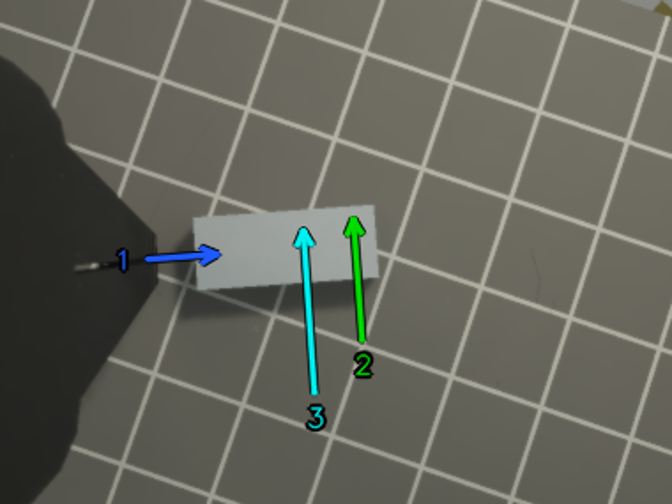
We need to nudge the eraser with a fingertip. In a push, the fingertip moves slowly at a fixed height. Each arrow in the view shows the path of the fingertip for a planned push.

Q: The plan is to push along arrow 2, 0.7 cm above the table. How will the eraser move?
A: It slides, and turns counterclockwise by about 40° (seen from above).
